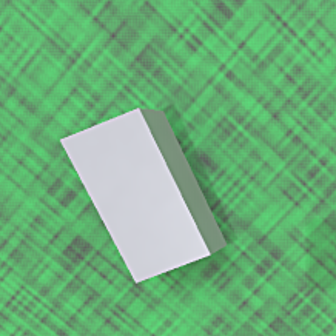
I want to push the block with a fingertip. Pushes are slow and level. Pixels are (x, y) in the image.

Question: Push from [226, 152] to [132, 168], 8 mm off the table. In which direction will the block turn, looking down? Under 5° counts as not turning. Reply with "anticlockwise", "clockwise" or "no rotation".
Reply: anticlockwise
